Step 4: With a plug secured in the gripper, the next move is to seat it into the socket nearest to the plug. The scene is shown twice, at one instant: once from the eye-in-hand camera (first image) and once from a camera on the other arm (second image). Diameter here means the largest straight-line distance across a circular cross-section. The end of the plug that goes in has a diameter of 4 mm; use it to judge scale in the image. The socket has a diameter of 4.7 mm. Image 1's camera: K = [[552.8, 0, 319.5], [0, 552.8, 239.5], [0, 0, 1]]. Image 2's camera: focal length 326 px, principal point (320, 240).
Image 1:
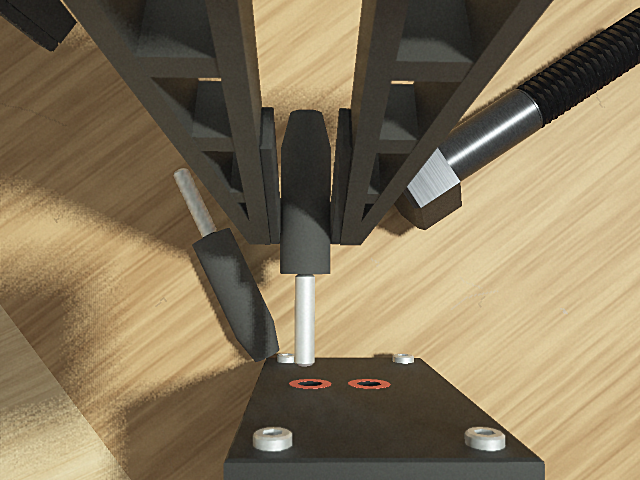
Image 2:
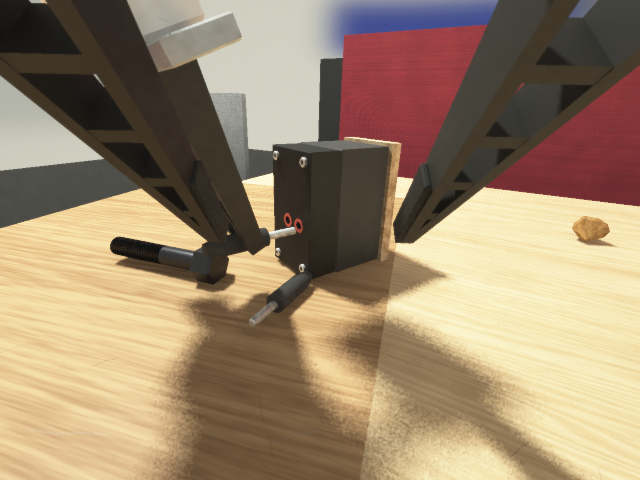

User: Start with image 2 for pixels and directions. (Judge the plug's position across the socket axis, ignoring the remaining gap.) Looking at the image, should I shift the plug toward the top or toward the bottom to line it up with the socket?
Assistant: Shift it toward the top of the image.
